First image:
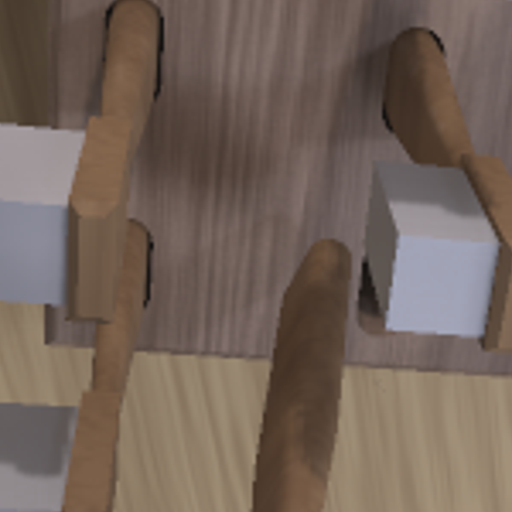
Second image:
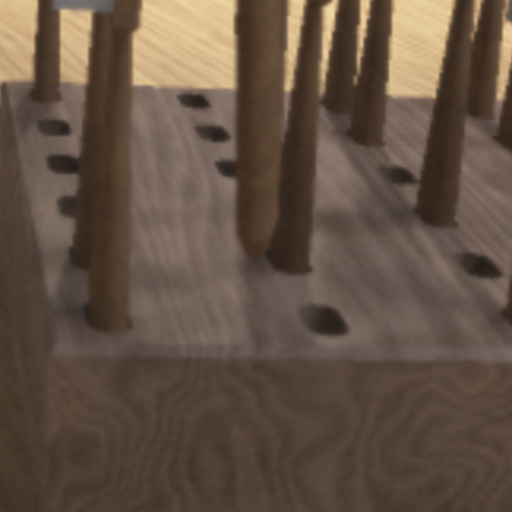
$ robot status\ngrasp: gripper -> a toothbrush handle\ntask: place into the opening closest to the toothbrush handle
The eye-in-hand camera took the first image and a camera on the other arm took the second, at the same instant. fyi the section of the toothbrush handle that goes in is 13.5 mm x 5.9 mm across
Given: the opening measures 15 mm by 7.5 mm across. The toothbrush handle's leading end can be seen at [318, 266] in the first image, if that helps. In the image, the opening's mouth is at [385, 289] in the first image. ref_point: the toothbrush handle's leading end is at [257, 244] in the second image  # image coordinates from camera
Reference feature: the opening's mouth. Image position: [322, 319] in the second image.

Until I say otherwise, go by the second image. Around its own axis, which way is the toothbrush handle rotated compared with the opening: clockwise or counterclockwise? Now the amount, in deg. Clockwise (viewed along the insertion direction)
Clockwise, 20°
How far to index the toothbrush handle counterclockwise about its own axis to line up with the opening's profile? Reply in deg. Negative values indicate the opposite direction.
20
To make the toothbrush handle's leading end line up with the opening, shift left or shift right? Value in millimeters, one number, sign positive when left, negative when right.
-12.4
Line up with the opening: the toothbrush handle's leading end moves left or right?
Right
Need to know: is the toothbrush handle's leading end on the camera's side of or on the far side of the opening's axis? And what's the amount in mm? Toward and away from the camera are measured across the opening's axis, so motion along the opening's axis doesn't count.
Far side, 4.2 mm
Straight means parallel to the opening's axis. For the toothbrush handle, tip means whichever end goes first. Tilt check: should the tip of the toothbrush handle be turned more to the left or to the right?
left
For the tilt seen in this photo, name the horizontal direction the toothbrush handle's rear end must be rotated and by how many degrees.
Right, 4°
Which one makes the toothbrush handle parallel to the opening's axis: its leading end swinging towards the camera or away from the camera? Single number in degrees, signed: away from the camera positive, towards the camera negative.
-9
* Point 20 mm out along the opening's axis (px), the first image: [401, 348]
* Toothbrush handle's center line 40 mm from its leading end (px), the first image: [296, 443]
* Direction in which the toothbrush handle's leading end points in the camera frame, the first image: [0.00, -0.59, 0.81]
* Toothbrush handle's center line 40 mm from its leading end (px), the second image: [257, 14]
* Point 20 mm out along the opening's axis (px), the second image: [335, 206]
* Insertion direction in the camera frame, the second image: [-0.08, 0.89, 0.44]
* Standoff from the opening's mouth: 10.8 mm
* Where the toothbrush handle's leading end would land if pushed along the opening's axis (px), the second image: [251, 304]
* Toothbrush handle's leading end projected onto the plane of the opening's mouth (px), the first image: [313, 237]
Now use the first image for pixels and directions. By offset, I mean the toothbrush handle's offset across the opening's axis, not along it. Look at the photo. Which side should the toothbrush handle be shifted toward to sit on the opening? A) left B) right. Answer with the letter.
B
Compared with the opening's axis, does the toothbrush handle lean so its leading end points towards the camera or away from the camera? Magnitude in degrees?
Towards, 6°
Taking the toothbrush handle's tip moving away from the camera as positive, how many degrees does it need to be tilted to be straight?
6°
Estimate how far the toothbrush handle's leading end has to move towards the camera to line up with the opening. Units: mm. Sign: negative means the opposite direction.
-10.1
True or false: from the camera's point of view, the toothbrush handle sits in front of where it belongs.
True
